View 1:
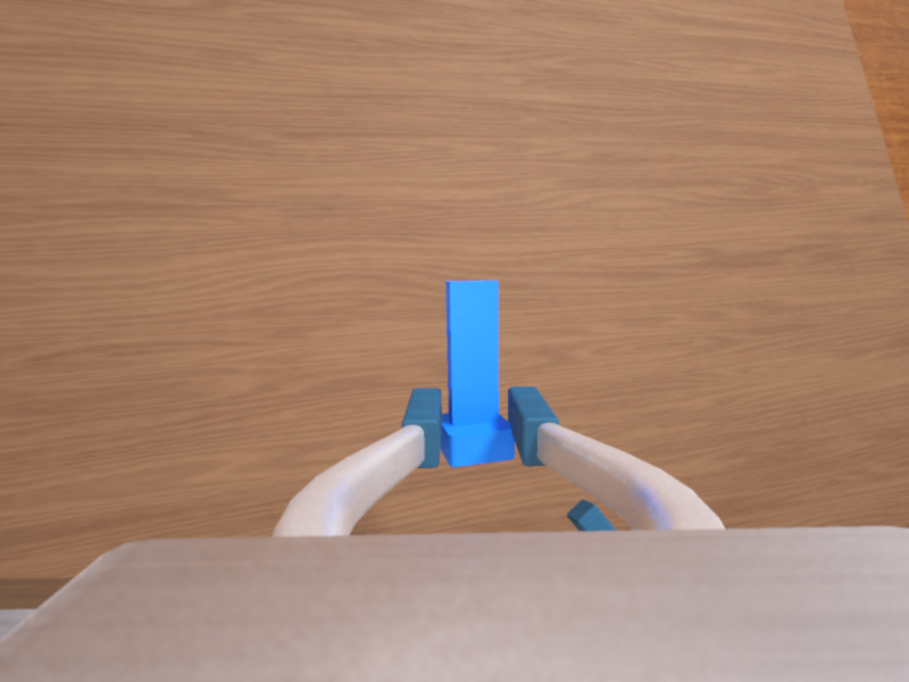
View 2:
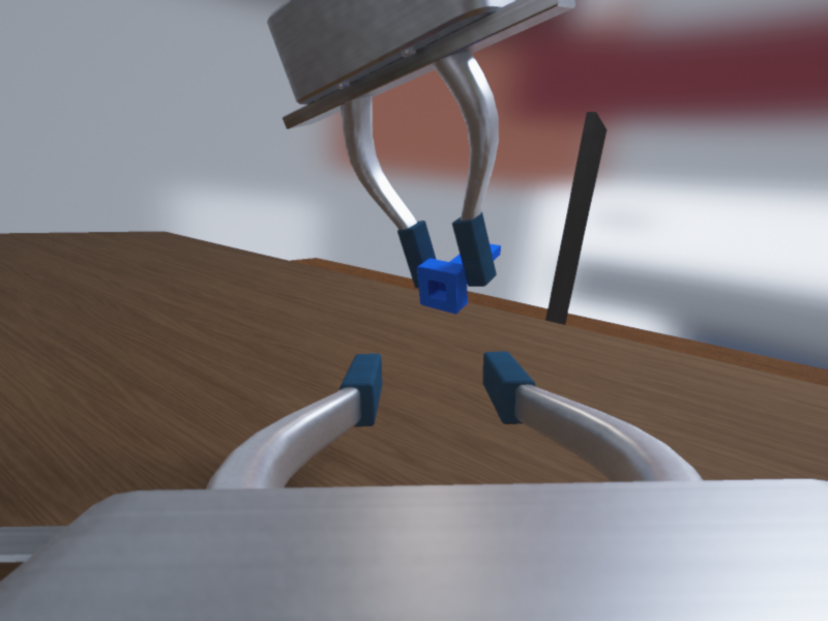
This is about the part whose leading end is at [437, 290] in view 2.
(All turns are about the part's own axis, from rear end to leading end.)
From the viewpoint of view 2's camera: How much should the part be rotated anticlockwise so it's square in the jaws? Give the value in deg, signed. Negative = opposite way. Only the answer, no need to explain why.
+14.1

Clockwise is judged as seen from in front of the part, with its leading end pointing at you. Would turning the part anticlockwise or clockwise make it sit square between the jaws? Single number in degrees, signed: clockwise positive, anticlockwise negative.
-14.1

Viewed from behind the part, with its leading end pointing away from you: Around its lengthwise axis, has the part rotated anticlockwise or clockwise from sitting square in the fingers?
Anticlockwise

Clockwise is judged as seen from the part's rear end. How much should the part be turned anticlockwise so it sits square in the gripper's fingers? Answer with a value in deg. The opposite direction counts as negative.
-14.1

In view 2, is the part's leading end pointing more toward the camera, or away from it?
Toward
